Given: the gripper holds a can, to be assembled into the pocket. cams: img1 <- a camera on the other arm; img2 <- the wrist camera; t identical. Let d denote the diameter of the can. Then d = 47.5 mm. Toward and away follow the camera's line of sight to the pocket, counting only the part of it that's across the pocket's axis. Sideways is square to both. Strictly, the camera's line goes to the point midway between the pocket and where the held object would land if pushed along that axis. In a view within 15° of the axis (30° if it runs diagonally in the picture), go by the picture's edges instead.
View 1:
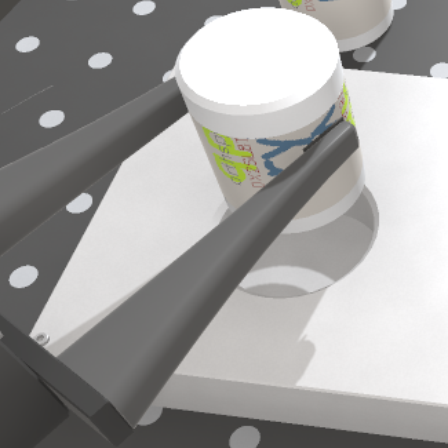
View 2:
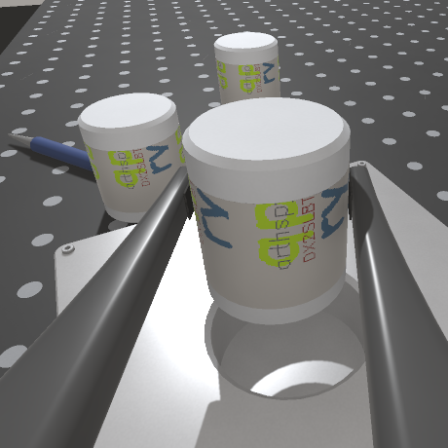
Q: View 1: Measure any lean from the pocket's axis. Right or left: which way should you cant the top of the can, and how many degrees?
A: Left, 1.9 degrees
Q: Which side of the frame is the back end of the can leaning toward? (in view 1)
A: Right
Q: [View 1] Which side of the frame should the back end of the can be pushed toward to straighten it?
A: Left
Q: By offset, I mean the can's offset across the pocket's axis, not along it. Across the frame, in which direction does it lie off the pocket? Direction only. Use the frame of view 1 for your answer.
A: right
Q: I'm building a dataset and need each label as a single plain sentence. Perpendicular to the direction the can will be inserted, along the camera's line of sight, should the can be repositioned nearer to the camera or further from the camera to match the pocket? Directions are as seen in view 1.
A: It should be repositioned nearer to the camera.
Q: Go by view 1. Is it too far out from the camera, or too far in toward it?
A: Too far out from the camera, 9 mm.
